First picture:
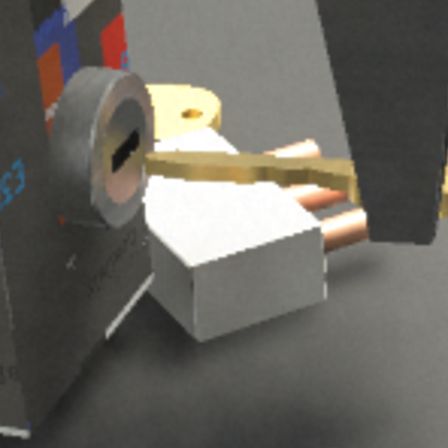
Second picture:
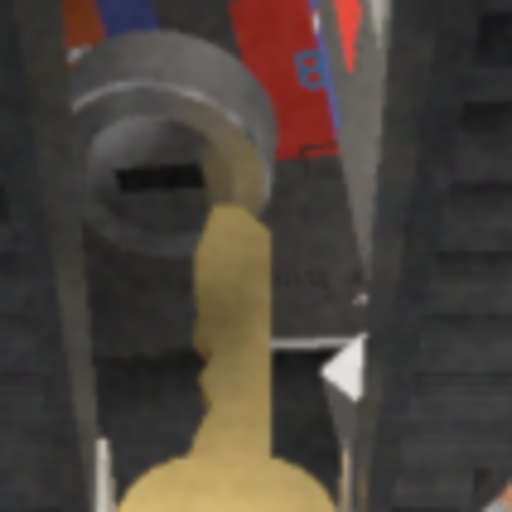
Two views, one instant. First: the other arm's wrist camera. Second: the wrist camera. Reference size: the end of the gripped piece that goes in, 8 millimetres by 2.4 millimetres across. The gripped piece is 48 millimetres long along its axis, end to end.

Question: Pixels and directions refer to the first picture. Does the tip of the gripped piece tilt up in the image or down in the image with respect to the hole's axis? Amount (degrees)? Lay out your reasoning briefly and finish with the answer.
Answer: Tip at (147, 163)
20 mm back along its center line: (292, 173)
If it were straight, that would be at (287, 181)
The difference has a component of 9.4 px up in the image
At about 7.51 px/mm, that's 9.4 / 7.51 = 1.3 mm
Its back end leans asin(1.3 / 20) = 4° that way, so its tip points down in the image
So: down, 4°
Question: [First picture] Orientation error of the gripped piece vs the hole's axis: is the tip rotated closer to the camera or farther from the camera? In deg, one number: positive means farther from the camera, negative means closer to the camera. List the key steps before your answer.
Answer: If it were straight, the gripped piece would be seen about 67° from end-on
It's seen about 74° from end-on
Its back end leans 74 - 67 = 7° farther from the camera, so its tip points closer to the camera
So: -7
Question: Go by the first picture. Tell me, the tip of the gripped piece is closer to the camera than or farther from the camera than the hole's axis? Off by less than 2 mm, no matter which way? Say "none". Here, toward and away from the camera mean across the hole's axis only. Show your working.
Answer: The first picture: tip at (147, 163), hole at (125, 150)
The second picture: tip at (227, 215), hole at (160, 177)
Let g be the gap along the axis, d the offset away from the first picture's camera, and s the offset downward in the first picture
s ≈ 1.3 mm
In the first picture it looks 3.2 mm out along the axis: 0.92 g + 0.4 d = 3.2
In the second picture it looks 6.8 mm across the axis (right is positive): 0.99 d - 0.14 s = 6.8
Solving: g = 0.4 mm, d = 7.1 mm
So: farther
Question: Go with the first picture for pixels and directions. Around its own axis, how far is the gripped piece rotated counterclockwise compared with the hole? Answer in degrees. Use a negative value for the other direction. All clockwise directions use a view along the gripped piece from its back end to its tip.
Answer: -13
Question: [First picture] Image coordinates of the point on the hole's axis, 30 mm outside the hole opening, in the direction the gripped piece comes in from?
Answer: (341, 178)
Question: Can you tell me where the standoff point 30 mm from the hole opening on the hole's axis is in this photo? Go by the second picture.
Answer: (114, 451)
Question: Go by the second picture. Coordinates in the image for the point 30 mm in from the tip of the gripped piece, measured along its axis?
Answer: (227, 483)
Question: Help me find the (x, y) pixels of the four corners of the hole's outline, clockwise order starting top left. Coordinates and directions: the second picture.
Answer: (112, 168), (200, 161), (207, 186), (121, 193)
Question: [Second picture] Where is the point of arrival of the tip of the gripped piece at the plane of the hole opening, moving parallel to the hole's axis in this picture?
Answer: (227, 213)
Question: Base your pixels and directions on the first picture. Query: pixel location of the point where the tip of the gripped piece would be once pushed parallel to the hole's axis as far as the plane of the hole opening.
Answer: (145, 163)
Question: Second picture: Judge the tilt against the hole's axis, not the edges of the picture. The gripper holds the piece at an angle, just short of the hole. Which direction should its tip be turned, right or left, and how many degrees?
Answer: Right, 7 degrees
